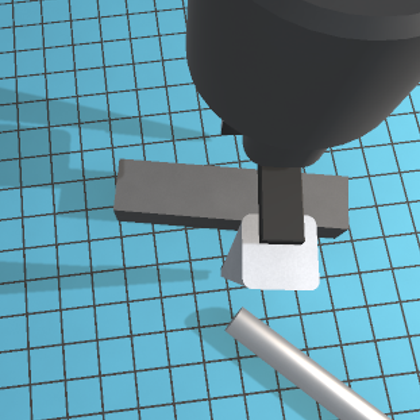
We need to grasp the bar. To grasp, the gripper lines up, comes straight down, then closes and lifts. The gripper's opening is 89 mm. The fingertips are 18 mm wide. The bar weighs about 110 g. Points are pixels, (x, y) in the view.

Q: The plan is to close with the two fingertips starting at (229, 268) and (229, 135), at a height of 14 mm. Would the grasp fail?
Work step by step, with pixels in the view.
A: Way in: clear.
The fingers overlap it by 10 mm from their tips.
Width at the pads: 34 mm
Once gripped, the pads press on it head-on.
Weight: about 110 g
Center of mass: (229, 199), 1 mm horizontally from the middle of where it's gripped
The pads can hold that.
Answer: No.
